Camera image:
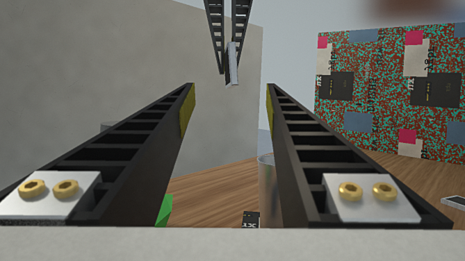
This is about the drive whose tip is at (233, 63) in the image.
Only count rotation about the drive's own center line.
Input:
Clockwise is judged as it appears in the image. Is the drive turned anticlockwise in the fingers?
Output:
Yes
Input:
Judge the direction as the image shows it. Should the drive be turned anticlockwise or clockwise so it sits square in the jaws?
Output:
Clockwise
